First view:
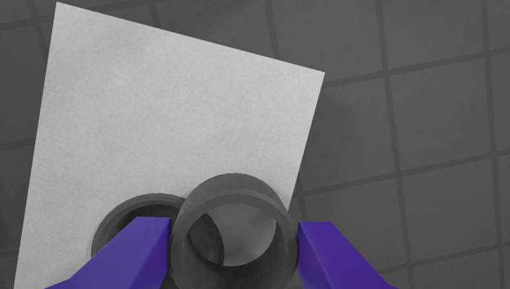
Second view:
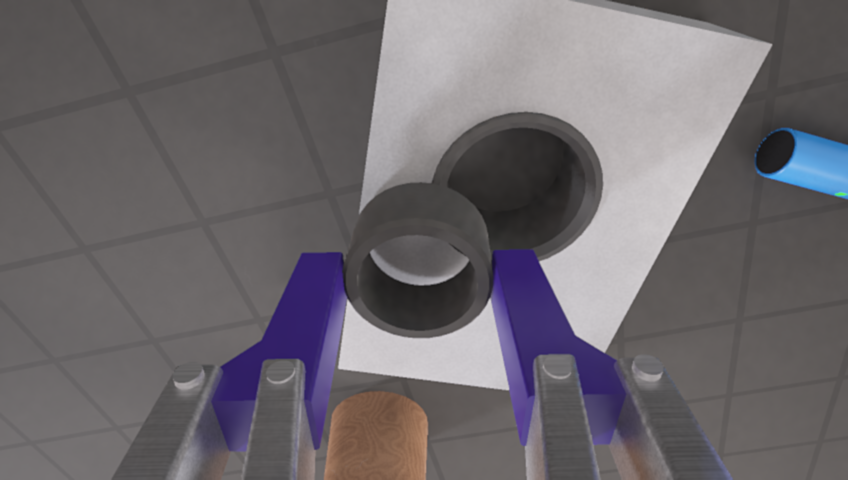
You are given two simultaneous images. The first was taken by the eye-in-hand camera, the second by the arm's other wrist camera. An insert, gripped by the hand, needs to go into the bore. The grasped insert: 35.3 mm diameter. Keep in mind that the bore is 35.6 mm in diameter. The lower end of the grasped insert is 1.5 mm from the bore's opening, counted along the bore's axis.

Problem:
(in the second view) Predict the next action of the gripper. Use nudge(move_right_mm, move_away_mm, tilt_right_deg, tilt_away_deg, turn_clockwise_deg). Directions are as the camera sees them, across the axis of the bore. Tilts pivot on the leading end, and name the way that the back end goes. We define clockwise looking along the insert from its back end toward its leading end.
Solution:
nudge(26.0, -7.8, 2, 0, 0)
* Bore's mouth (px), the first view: (158, 258)
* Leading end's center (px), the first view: (233, 225)
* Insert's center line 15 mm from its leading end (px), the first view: (234, 248)
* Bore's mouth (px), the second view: (516, 198)
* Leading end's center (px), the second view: (420, 242)
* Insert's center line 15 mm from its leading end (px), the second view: (417, 277)
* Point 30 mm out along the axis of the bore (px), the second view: (541, 268)
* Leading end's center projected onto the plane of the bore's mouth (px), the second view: (420, 239)
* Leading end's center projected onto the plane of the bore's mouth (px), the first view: (233, 224)
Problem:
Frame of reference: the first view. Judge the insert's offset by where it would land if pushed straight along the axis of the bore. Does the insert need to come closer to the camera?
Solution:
No.
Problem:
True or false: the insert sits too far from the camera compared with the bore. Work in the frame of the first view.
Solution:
False
